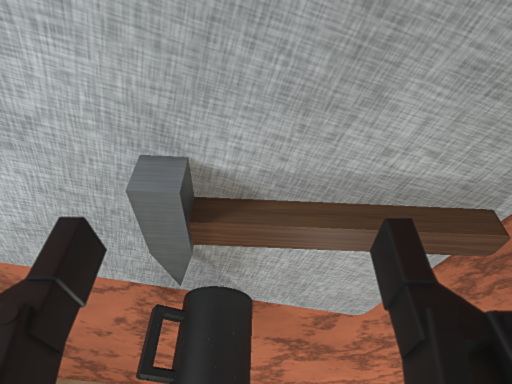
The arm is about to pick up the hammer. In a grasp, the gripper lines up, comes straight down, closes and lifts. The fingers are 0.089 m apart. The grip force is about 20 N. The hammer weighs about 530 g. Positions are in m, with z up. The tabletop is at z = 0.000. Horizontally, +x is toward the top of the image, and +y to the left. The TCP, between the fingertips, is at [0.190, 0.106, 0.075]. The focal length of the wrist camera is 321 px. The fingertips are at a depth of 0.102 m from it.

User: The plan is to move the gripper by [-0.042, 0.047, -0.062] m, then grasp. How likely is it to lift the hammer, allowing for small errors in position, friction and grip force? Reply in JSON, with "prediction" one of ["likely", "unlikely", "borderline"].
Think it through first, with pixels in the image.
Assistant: Open fingertips: [80, 181] and [241, 181]
Their height above the table: 0.013 m
Way in: clear.
The fingers overlap it by 0.014 m from their tips.
Width at the pads: 0.027 m
Once gripped, the pads press on it head-on.
Weight: about 530 g
Center of mass: [190, 221], 0.039 m horizontally from the middle of where it's gripped
The pads can hold that.
Answer: {"prediction": "likely"}

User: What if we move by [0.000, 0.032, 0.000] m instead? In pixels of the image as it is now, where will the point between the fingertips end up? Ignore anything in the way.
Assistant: [136, 232]

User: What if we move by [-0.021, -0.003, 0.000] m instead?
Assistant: [246, 267]

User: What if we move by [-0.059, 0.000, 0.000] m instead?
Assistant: [241, 308]

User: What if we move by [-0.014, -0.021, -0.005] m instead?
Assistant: [295, 246]

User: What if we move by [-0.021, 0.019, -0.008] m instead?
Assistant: [190, 247]

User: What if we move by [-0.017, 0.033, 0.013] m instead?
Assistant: [134, 293]

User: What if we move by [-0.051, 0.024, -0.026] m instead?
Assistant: [195, 248]
